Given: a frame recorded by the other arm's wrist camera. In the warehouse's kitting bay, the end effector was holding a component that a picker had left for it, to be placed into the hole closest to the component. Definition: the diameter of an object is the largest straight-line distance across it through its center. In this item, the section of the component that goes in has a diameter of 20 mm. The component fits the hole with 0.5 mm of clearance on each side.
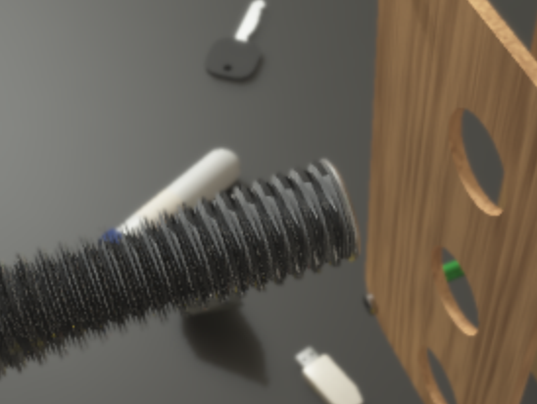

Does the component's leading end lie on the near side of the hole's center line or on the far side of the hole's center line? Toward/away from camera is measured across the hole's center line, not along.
Far side

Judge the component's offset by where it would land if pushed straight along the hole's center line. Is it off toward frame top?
Yes

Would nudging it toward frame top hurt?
Yes

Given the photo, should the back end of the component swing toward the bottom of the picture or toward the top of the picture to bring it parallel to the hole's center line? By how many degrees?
3° down
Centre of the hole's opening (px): (476, 162)
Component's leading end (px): (341, 209)
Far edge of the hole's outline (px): (456, 169)
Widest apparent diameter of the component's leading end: 100 px
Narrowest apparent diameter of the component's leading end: 23 px
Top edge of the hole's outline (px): (456, 108)
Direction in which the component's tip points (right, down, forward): [0.93, -0.30, 0.22]
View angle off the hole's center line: 67°
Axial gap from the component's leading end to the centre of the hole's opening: 26.3 mm
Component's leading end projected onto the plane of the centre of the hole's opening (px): (468, 160)
